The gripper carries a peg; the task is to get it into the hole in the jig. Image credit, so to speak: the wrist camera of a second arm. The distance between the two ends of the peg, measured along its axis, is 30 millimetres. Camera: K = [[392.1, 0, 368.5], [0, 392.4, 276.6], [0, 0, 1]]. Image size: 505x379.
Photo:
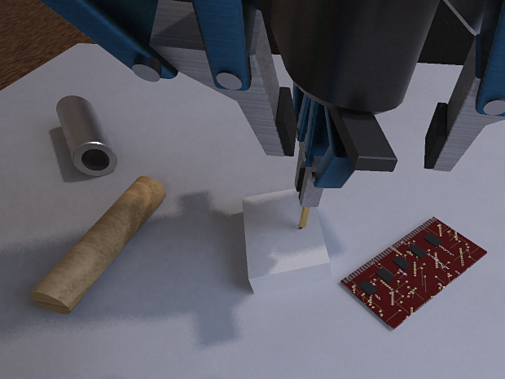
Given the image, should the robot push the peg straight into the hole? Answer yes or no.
No. Swing the peg's top 16.8 degrees left and 4.7 degrees away from the camera, pivoting on its tip. Move the peg 2.2 mm left and 3.0 mm away from the camera. Then push it straight in.
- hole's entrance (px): (299,226)
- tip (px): (302,225)
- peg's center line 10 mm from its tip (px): (305,213)
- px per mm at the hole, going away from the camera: 1.1
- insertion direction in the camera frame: [0.02, 0.63, 0.77]
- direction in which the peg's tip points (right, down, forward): [-0.28, 0.60, 0.75]
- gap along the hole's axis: 3.4 mm
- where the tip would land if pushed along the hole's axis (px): (303,229)
